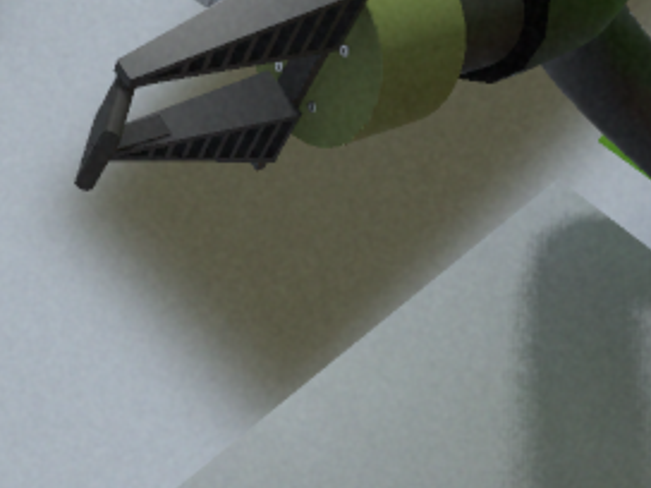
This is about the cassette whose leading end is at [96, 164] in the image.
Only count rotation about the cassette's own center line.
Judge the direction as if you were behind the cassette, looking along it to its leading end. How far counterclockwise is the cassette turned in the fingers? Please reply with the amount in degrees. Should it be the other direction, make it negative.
8.2

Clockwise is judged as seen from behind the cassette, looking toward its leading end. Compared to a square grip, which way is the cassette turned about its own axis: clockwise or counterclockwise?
Counterclockwise

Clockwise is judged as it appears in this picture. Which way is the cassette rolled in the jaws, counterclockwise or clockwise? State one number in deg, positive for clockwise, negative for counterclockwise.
8.2

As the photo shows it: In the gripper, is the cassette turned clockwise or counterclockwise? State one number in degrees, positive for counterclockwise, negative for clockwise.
-8.2
